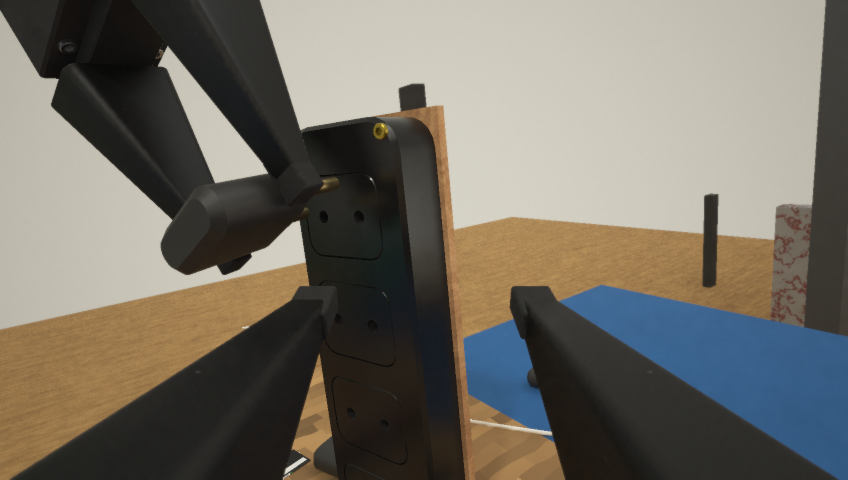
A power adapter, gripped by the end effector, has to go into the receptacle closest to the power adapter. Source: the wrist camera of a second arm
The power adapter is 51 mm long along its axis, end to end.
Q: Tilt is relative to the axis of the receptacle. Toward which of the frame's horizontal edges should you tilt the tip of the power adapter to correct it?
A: Toward the bottom edge
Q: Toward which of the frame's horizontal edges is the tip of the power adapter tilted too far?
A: Toward the top edge
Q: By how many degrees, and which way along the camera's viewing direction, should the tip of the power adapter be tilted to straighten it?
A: 5° toward the camera
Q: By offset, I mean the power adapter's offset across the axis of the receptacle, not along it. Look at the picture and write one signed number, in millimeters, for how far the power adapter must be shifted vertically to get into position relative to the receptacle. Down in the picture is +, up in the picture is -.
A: +8.1 mm
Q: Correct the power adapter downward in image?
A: Yes
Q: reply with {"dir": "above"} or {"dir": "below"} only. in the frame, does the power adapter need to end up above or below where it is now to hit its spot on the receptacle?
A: {"dir": "below"}
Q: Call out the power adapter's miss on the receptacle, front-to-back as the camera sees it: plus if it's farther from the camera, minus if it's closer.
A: -4.2 mm
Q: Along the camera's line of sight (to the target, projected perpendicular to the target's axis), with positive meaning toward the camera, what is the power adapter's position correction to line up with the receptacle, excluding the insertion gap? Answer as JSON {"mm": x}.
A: {"mm": -4.2}
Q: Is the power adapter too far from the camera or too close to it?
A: Too close to the camera, by 4.2 mm.
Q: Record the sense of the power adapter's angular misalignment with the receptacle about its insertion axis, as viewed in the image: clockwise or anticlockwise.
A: anticlockwise
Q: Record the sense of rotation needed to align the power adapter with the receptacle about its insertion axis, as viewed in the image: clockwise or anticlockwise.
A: clockwise
